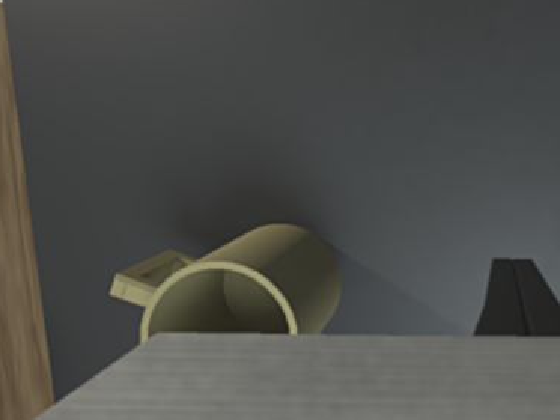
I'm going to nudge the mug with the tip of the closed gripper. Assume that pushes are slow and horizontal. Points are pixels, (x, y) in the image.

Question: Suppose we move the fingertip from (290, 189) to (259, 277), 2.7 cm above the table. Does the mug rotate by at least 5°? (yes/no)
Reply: no

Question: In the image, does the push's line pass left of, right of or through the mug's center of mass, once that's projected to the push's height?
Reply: Through it

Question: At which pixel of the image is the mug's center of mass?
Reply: (250, 299)
